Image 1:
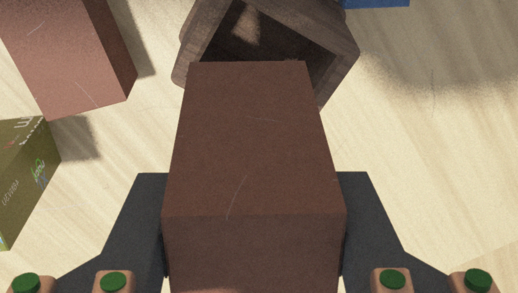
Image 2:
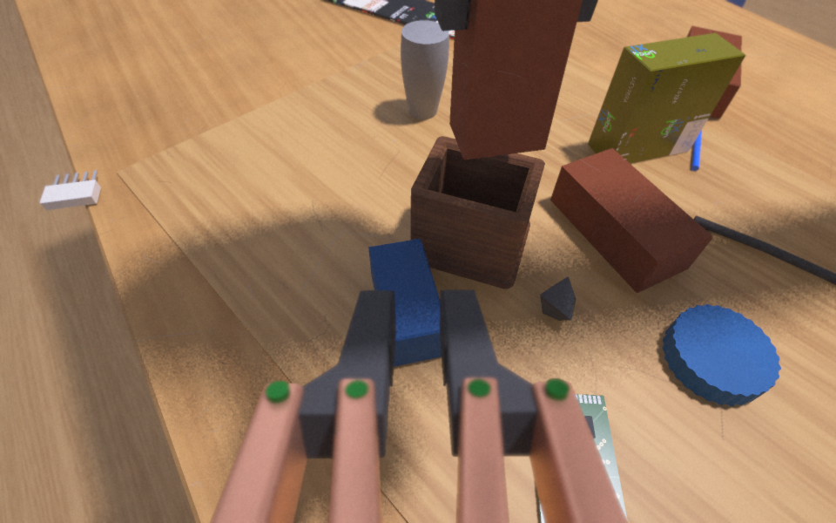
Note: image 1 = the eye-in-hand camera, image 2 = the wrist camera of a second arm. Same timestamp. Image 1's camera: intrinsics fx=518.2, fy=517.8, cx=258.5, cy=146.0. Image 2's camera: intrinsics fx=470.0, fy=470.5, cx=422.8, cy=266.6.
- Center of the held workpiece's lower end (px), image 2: [495, 137]

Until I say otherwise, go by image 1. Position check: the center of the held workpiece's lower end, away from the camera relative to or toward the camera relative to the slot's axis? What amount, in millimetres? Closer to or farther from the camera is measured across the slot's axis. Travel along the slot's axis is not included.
Away, 3.6 mm
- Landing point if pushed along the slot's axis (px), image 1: [247, 75]
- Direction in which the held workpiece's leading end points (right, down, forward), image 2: [0.00, 0.63, 0.78]
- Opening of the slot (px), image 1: [264, 66]
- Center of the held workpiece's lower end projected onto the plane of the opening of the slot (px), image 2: [490, 168]
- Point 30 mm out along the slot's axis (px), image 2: [488, 121]

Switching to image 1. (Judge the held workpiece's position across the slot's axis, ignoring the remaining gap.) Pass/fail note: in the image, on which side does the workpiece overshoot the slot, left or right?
Left
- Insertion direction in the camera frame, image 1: [-0.02, -0.51, 0.86]
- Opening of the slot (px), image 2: [480, 175]

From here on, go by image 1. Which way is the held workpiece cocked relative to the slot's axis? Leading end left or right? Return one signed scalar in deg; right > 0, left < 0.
-1

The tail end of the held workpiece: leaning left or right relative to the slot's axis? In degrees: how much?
Right, 1°
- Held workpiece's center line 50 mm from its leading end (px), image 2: [512, 22]
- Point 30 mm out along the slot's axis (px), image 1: [267, 103]

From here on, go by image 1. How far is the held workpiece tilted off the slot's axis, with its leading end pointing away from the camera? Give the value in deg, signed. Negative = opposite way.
-2

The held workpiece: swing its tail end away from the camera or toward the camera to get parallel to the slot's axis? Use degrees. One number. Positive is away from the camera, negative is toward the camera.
-2
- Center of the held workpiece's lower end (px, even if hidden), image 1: [247, 97]
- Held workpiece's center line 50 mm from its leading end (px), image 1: [251, 189]

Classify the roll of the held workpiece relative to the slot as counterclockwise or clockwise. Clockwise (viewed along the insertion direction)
Counterclockwise

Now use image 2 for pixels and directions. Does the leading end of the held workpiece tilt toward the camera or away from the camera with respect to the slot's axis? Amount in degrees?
Toward, 1°
